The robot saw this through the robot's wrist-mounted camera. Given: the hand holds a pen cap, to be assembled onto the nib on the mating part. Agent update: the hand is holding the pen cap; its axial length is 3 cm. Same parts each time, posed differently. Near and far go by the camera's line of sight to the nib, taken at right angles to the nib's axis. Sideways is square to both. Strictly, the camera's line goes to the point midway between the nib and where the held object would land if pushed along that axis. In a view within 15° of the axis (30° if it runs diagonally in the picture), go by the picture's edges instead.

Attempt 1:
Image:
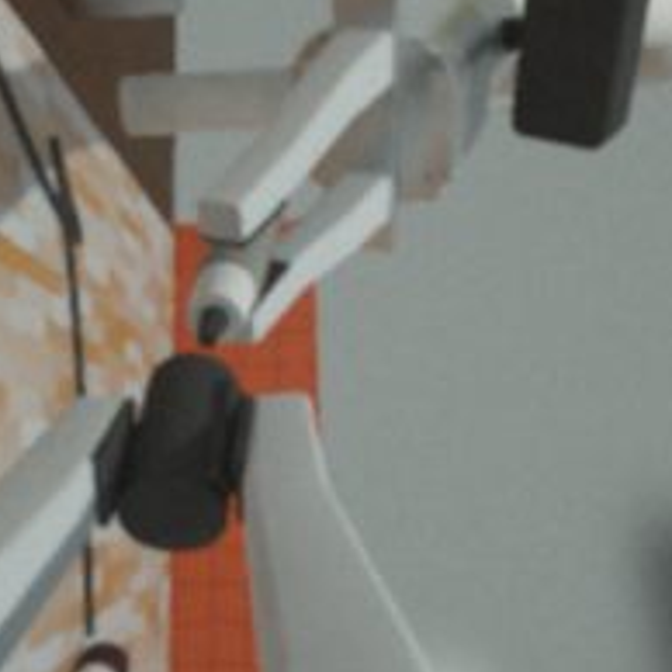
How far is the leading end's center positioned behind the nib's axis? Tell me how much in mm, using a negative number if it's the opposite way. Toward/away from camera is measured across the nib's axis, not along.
+2.2
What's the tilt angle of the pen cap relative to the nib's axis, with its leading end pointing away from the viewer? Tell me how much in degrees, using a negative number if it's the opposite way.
-3.0
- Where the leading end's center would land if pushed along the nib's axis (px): (207, 350)
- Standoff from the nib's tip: 12.5 mm

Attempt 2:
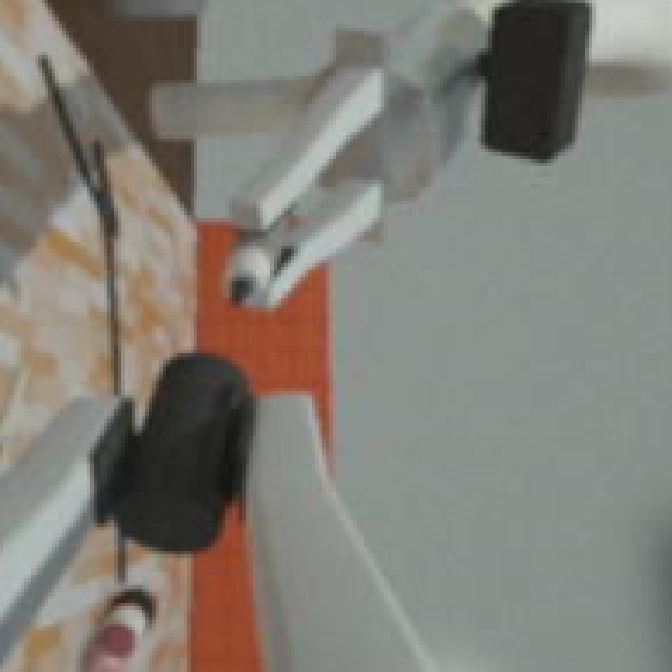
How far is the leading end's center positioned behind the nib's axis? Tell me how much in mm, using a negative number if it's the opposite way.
-23.7
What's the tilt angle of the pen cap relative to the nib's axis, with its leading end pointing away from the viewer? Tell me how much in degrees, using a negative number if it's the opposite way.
-9.6
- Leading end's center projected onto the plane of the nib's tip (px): (264, 228)
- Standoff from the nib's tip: 70.0 mm

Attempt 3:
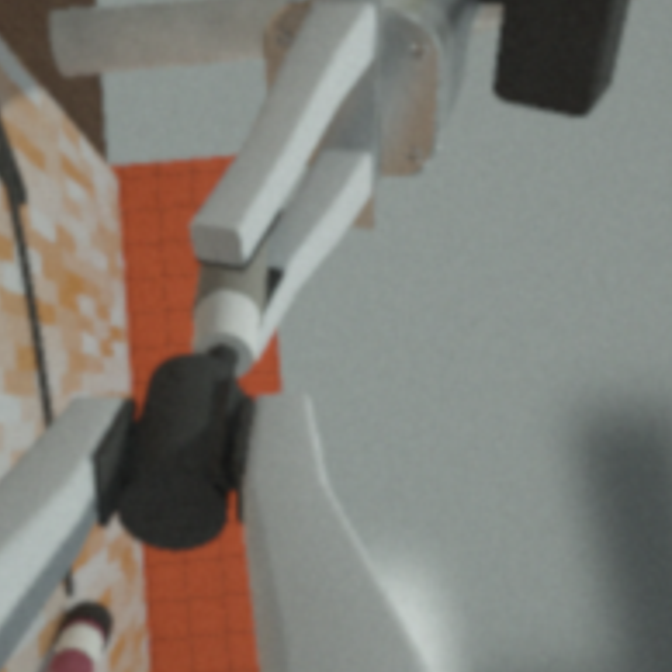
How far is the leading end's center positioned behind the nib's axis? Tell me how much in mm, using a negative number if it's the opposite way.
+0.8
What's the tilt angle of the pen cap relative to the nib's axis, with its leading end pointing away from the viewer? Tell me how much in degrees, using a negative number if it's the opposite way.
+3.3
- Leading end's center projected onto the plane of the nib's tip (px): (194, 386)
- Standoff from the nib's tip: 0.6 mm

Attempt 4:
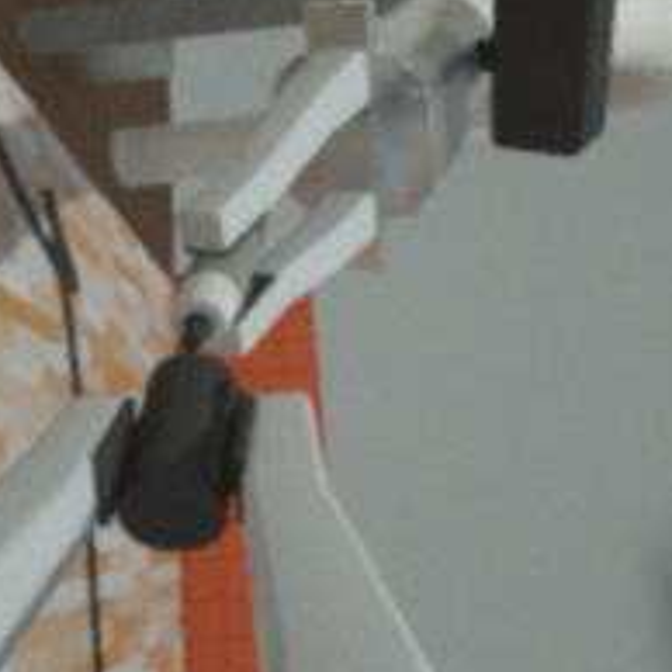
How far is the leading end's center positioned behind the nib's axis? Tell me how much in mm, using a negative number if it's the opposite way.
+1.3
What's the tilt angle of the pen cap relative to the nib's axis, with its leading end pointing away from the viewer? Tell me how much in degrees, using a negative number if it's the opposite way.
-6.6
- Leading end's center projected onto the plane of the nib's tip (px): (205, 356)
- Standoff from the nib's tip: 11.4 mm

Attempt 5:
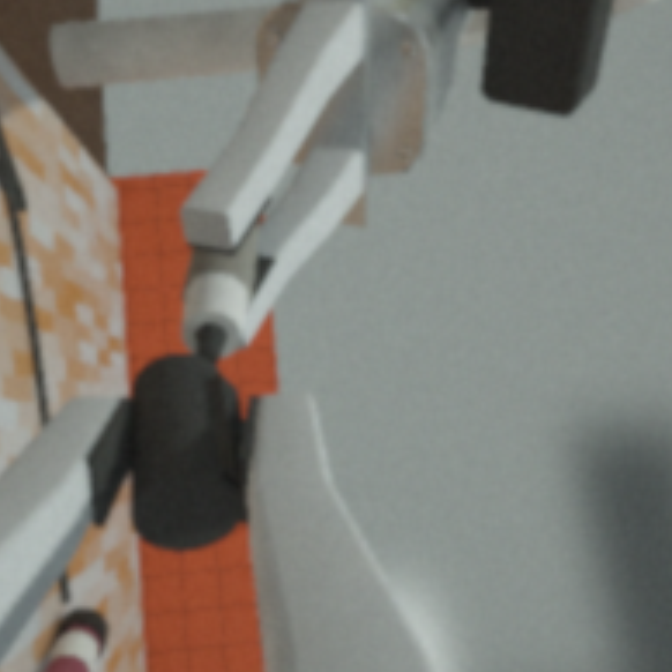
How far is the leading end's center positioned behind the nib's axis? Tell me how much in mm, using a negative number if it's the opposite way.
+2.2
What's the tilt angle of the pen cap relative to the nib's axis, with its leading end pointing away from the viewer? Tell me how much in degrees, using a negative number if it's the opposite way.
+3.0
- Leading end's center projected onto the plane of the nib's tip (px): (182, 367)
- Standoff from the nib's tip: 6.1 mm

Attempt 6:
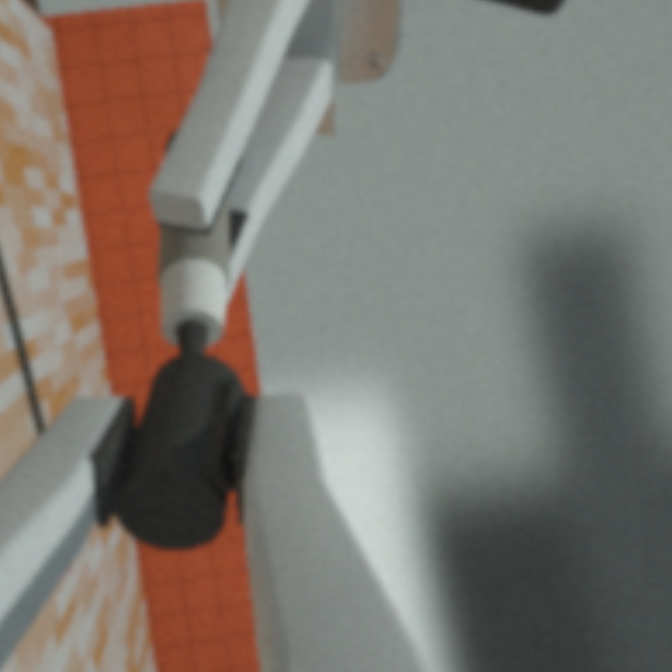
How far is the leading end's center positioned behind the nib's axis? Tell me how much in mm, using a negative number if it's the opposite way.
+1.3
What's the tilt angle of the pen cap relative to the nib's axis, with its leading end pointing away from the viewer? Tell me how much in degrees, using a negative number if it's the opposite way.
+15.9
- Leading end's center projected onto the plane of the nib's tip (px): (198, 369)
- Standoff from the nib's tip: 4.6 mm

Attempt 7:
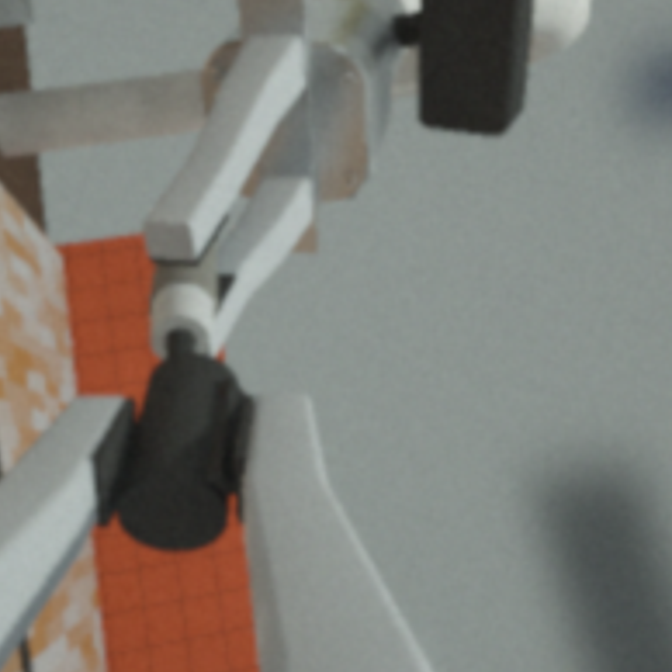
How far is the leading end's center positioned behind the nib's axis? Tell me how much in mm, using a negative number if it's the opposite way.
-0.7
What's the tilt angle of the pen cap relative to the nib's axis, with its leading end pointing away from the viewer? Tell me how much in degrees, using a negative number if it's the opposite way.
-5.6
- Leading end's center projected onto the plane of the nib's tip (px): (195, 362)
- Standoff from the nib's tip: 8.3 mm
